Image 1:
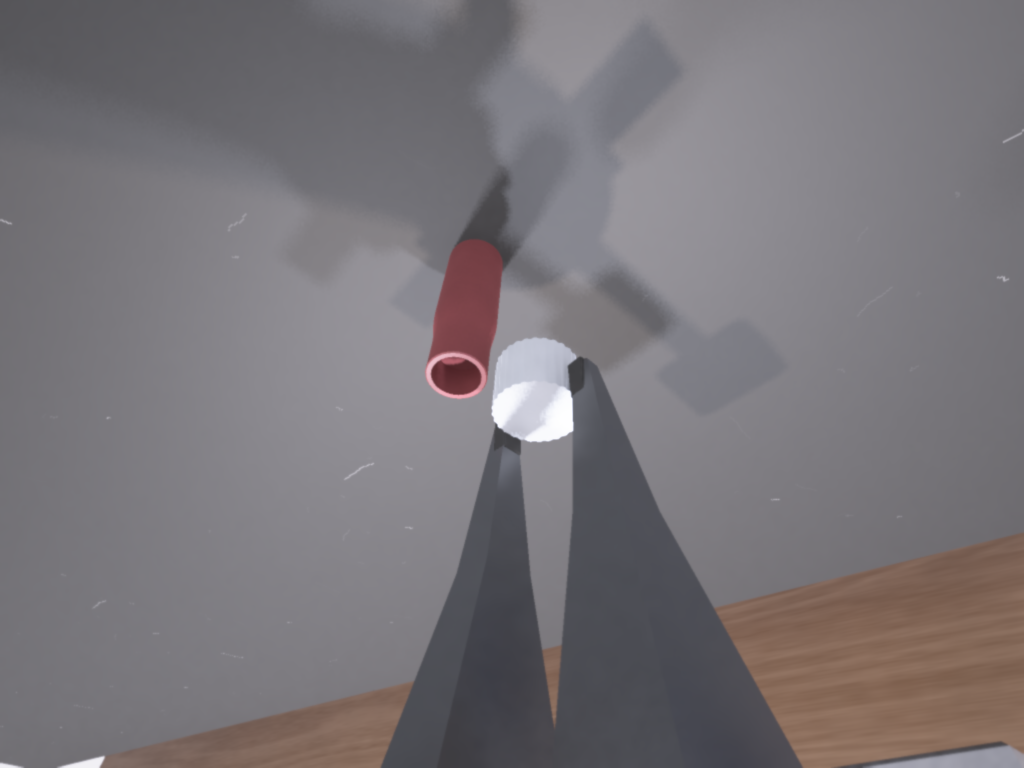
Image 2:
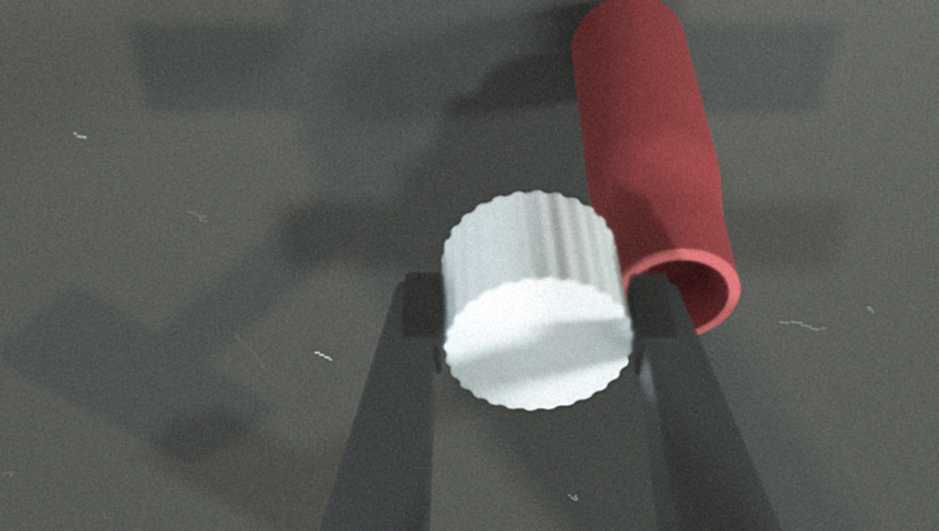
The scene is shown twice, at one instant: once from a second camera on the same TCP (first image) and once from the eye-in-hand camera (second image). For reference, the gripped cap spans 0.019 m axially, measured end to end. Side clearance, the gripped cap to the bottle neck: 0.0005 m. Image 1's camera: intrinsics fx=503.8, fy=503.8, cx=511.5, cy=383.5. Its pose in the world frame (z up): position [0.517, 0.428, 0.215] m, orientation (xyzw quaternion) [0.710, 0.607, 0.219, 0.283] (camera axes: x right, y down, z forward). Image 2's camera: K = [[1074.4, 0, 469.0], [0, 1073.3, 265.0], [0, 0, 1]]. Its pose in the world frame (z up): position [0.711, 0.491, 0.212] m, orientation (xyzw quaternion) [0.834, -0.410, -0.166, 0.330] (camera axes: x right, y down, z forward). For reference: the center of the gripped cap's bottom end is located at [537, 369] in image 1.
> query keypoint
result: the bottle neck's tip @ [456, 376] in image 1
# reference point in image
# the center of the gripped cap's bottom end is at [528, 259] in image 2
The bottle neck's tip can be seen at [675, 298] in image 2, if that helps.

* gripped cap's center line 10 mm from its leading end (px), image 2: [533, 302]
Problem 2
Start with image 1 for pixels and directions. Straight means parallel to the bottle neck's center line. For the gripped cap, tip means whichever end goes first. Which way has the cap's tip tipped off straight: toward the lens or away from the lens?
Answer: Toward the lens, by 3°.
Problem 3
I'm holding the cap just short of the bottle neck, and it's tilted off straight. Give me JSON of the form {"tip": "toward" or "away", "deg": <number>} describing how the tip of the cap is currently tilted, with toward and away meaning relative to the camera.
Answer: {"tip": "toward", "deg": 3}
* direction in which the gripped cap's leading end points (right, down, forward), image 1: [0.05, -0.70, 0.71]
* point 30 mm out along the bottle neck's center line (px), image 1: [445, 440]
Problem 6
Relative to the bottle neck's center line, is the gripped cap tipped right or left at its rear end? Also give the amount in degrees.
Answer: 0°
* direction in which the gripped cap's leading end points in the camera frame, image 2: [-0.04, -0.67, 0.74]
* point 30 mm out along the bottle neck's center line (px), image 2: [702, 437]
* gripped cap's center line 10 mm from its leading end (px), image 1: [537, 391]
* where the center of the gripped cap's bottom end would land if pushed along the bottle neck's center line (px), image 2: [527, 234]
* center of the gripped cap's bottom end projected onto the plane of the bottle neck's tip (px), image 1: [537, 358]
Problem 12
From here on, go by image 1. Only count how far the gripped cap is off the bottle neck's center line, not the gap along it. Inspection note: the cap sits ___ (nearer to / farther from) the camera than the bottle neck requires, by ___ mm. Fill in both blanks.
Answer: Nearer to, 11.6 mm
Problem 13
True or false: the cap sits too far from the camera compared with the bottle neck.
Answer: False
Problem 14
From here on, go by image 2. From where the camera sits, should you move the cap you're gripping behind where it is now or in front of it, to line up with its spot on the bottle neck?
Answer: Behind
